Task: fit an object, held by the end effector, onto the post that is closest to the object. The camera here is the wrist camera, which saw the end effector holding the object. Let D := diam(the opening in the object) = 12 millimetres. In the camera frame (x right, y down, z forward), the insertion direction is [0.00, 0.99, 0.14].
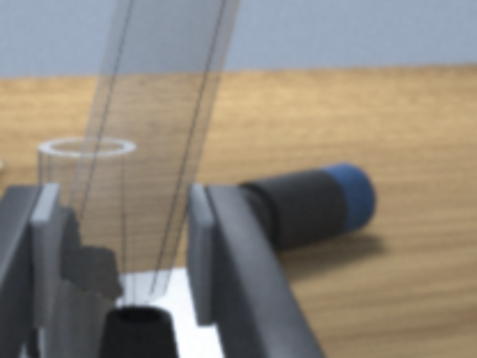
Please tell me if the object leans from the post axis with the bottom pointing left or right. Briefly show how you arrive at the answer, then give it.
Bottom at (110, 280)
30 mm back along its center line: (162, 67)
If it were straight, that would be at (109, 61)
The difference has a component of 52.5 px right
At about 7.56 px/mm, that's 52.5 / 7.56 = 6.9 mm
Its tail end leans asin(6.9 / 30) = 13° that way, so its bottom points left
Final answer: left
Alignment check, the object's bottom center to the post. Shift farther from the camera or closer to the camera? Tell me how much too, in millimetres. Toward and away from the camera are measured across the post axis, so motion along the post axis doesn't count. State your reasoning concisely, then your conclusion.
Bottom at (110, 280), post at (139, 315)
Gap along the axis ≈ 3.7 mm
Pushed straight on, it lands at (110, 306)
Its miss has a component of 9.4 px farther from the camera
Scale that way ≈ 2.62 px/mm
Offset = 9.4 / 2.62 = 3.6 mm
Final answer: 3.6 mm closer
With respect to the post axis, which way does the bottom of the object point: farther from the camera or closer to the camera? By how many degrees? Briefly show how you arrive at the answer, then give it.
If it were straight, the object would be seen about 72° from end-on
It's seen about 72° from end-on
Its tail end leans 72 - 72 = 0°
Final answer: 0°
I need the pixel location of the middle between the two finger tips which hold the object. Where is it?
(123, 229)
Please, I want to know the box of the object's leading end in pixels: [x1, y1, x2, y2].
[54, 259, 165, 303]
